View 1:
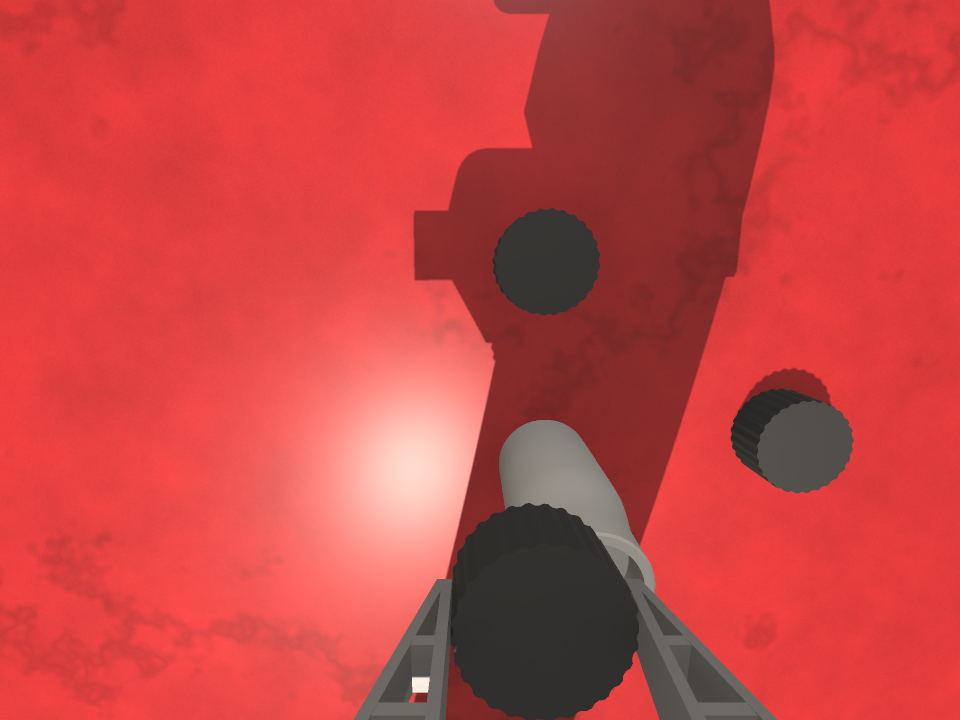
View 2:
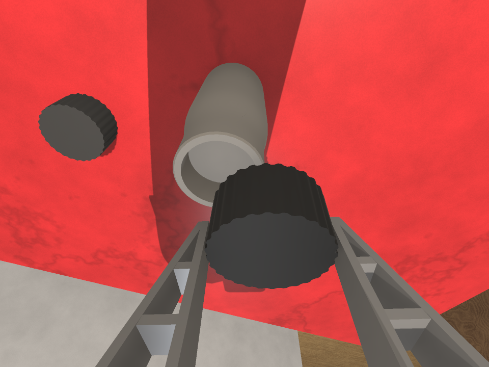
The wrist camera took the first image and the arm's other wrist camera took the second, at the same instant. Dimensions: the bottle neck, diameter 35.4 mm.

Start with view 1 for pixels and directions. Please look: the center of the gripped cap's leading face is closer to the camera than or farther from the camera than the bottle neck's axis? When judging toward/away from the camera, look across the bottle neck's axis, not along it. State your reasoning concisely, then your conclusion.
View 1: leading end at [531, 579], bottle neck at [593, 592]
View 2: leading end at [268, 207], bottle neck at [218, 175]
Let g be the gap along the axis, d the offset away from view 1's camera, and s the offset to the right in view 1
s ≈ -14.8 mm
In view 1 it looks -7.4 mm out along the axis: 0.61 g + 0.79 d + 0.06 s = -7.4
In view 2 it looks 8.6 mm out along the axis: 0.58 g - 0.7 d + 0.42 s = 8.6
Solving: g = 8.1 mm, d = -14.5 mm
=> closer
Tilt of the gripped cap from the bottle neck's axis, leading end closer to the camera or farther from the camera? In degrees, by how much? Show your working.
If it were straight, the gripped cap would be seen about 35° from end-on
It's seen about 31° from end-on
Its rear end leans 35 - 31 = 4° closer to the camera, so its leading end points farther from the camera
=> 4° farther
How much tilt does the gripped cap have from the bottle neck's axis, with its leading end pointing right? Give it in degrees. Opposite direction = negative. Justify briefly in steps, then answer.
Leading end at [531, 579]
20 mm back along its center line: [544, 630]
If it were straight, that would be at [542, 636]
The difference has a component of 3.6 px right
At about 4.58 px/mm, that's 3.6 / 4.58 = 0.8 mm
Its rear end leans asin(0.8 / 20) = 2° that way, so its leading end points left
=> -2
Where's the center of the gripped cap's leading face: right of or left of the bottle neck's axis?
left
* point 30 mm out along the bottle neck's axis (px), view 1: [626, 679]
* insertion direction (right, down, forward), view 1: [-0.02, -0.18, 0.98]
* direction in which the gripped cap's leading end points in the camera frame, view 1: [-0.04, -0.11, 0.99]
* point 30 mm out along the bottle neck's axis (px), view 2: [208, 235]
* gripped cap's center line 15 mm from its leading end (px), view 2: [269, 240]
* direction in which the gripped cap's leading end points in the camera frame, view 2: [0.04, -0.65, 0.76]
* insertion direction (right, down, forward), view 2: [0.02, -0.60, 0.80]
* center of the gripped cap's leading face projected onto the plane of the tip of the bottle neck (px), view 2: [266, 193]
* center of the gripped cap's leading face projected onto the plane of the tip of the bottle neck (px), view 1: [527, 561]
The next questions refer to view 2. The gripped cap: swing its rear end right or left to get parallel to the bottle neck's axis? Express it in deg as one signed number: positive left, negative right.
-1
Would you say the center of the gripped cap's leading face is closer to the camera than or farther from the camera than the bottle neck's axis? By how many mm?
8.2 mm farther
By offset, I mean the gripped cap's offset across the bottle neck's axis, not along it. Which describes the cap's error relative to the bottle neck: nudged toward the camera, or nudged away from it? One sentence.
It's nudged away from the camera.
